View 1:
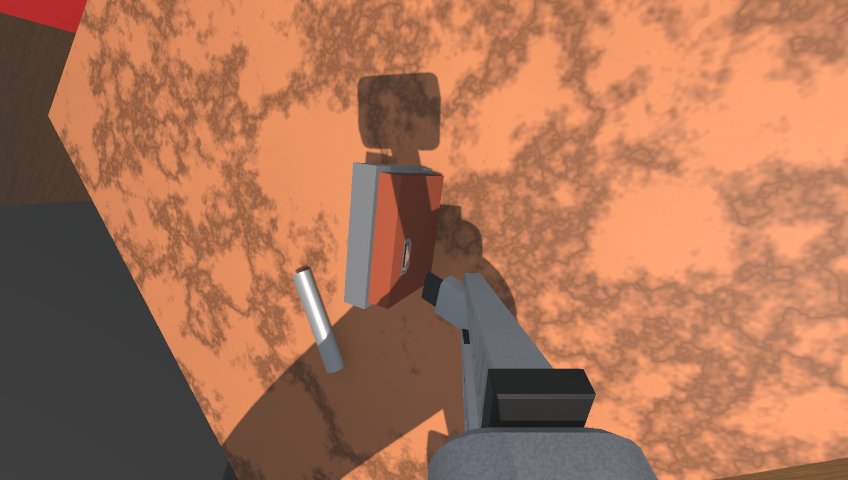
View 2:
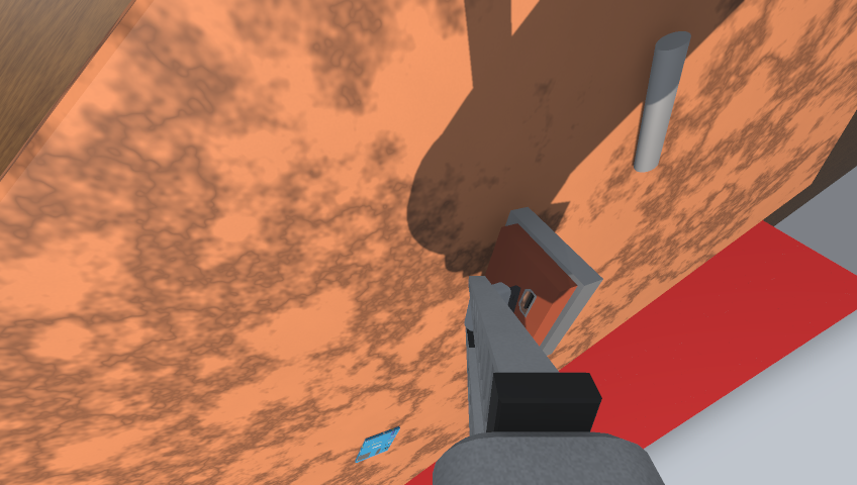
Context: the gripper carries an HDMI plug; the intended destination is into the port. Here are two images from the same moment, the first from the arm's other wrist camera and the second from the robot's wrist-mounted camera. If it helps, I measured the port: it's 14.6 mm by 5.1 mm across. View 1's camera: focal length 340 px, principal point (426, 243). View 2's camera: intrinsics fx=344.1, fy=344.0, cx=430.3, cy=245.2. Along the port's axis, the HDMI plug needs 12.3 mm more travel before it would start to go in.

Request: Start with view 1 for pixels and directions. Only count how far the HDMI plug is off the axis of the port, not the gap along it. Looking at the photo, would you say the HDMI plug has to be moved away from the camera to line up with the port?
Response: No
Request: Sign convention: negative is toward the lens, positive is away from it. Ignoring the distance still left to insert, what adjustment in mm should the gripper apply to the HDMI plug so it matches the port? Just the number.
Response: -2.0
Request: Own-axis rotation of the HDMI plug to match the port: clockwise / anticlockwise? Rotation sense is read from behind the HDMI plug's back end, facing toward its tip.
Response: clockwise
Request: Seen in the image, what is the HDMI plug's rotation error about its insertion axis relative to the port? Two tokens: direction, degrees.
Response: anticlockwise 16
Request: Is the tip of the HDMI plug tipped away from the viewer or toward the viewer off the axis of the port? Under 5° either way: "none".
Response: none
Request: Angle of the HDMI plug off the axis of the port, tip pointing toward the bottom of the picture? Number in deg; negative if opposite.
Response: -15
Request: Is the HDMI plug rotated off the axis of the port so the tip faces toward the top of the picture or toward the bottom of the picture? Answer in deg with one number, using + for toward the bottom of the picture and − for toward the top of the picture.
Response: -15
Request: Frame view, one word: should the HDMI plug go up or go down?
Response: up
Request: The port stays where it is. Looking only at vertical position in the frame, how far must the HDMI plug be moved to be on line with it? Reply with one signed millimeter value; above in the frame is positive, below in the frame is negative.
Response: +9.5 mm
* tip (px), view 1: (426, 283)
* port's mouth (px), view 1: (406, 256)
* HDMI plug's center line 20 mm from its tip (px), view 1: (462, 307)
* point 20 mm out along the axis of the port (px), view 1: (446, 267)
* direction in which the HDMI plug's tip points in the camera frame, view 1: [-0.78, -0.44, 0.45]
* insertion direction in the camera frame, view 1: [-0.89, -0.21, 0.39]
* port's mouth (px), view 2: (526, 301)
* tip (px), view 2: (513, 298)
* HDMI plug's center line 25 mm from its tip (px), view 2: (475, 313)
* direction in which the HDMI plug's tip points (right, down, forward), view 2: [0.78, -0.14, 0.61]
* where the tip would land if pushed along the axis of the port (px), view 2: (534, 291)
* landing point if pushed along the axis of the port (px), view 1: (402, 276)
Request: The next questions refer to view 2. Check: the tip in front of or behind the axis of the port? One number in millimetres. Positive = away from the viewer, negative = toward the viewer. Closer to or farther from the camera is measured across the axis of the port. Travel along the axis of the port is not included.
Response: -9.1
